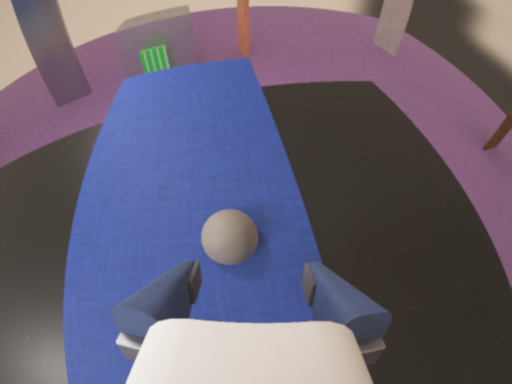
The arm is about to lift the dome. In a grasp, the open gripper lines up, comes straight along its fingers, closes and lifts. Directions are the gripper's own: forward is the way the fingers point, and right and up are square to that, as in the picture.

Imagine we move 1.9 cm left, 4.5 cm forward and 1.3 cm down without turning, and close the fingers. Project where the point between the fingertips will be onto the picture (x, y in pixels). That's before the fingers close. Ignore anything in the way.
[226, 249]

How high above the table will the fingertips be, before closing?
2.3 cm

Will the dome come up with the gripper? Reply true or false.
false
